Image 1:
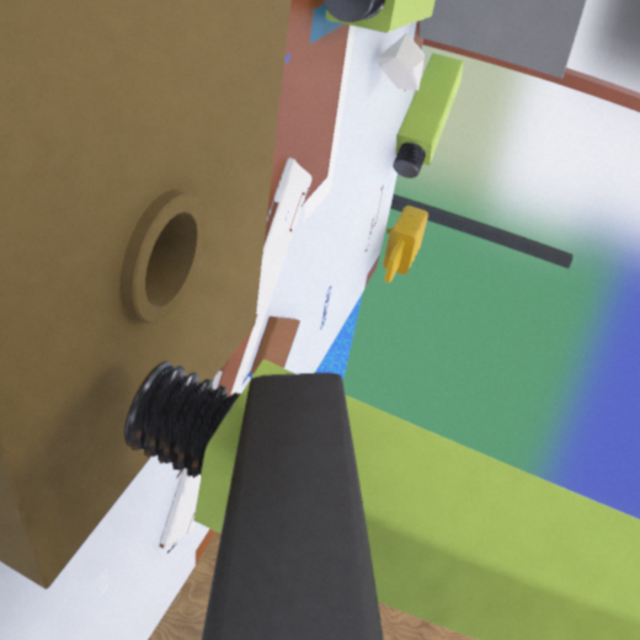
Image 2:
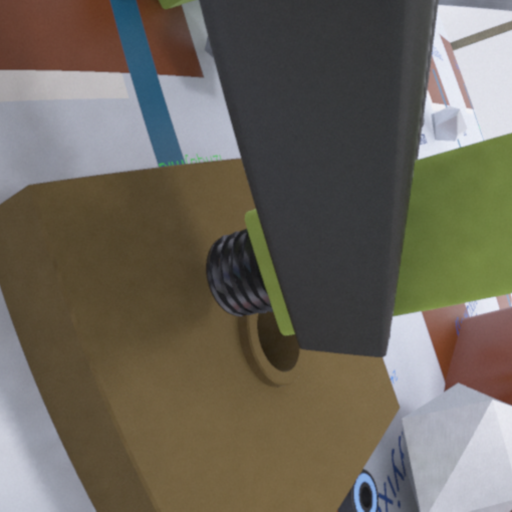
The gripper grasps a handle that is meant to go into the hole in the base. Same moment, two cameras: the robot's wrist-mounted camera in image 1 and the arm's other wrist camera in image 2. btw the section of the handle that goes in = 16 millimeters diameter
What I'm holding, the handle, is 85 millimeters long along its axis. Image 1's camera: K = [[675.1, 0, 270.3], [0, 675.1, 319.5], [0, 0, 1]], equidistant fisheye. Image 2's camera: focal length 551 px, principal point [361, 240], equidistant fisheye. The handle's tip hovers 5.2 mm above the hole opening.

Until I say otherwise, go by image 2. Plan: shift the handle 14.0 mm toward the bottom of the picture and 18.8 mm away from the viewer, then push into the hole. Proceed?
Not yet. Swing the handle's rear end 3° toward the top of the picture and 5° away from the viewer, pivoting on its tip. Then make that move, and push it straight in.

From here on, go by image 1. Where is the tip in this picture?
[146, 403]

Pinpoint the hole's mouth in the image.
[172, 260]

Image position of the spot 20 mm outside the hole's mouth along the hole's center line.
[282, 298]

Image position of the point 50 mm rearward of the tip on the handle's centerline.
[434, 530]

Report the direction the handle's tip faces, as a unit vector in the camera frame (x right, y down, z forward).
[-0.91, -0.38, 0.18]

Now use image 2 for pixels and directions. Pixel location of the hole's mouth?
[279, 334]

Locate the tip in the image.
[232, 276]

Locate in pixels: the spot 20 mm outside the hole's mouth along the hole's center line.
[359, 315]

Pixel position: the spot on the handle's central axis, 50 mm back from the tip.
[491, 212]

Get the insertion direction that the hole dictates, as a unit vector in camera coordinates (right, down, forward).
[-0.89, 0.27, 0.37]

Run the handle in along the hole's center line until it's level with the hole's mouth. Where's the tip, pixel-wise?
[212, 282]

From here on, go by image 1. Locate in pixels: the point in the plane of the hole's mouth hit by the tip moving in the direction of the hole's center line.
[120, 391]

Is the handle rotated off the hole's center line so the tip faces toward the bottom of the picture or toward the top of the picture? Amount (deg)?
up, 2°

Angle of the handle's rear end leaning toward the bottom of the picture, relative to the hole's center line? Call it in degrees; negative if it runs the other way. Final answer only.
+2
